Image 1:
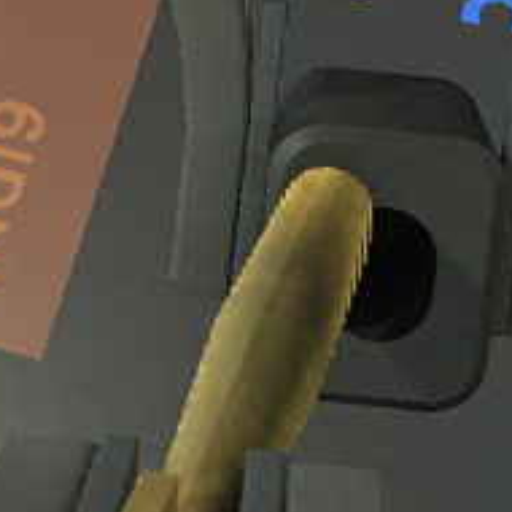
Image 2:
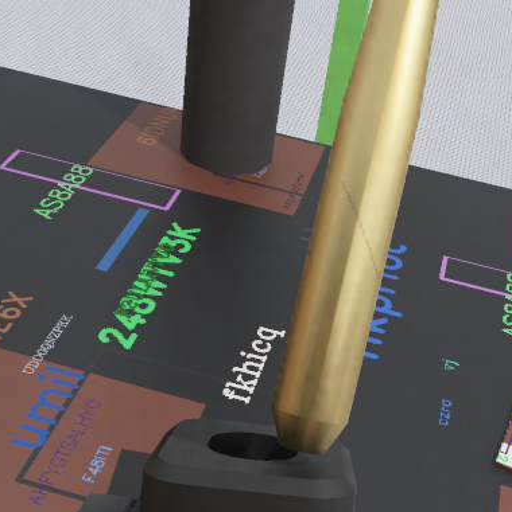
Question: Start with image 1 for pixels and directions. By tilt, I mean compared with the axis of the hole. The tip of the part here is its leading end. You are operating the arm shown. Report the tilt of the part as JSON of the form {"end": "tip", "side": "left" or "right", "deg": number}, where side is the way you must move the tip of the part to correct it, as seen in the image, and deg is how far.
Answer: {"end": "tip", "side": "left", "deg": 7.6}

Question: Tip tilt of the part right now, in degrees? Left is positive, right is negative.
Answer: -7.6°

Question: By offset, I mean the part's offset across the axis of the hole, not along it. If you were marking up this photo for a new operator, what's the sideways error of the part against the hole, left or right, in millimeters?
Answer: Left, 5 mm

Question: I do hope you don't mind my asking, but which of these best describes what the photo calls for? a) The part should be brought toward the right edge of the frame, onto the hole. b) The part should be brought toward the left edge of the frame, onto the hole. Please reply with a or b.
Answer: a

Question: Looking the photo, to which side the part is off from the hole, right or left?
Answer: Left

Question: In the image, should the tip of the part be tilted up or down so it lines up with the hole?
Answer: down

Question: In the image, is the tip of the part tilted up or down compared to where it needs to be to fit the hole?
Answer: up

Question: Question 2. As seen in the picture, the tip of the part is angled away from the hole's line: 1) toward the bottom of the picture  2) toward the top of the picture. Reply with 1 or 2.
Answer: 2

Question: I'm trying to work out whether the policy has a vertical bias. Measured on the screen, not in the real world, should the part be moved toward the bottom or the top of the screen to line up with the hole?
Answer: Bottom
